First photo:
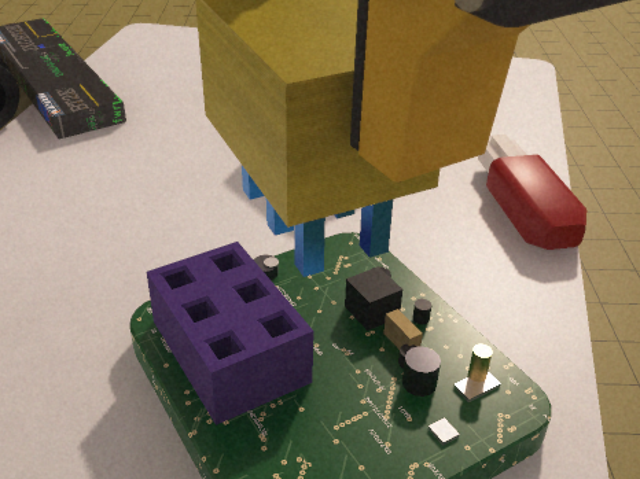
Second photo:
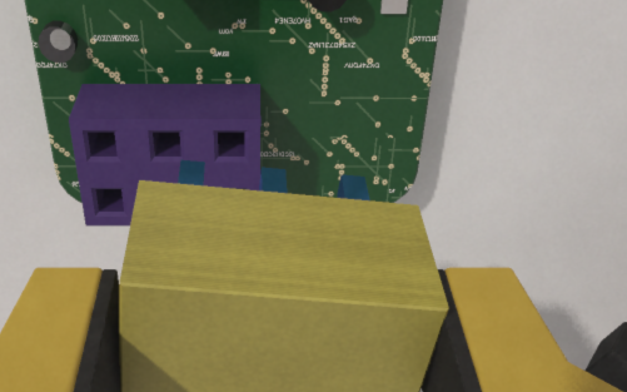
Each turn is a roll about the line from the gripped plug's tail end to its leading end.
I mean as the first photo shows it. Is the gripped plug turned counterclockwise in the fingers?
No

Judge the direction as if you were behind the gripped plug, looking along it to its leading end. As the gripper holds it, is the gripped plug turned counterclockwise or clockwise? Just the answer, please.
Clockwise

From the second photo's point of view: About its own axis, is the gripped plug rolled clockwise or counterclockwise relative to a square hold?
Clockwise
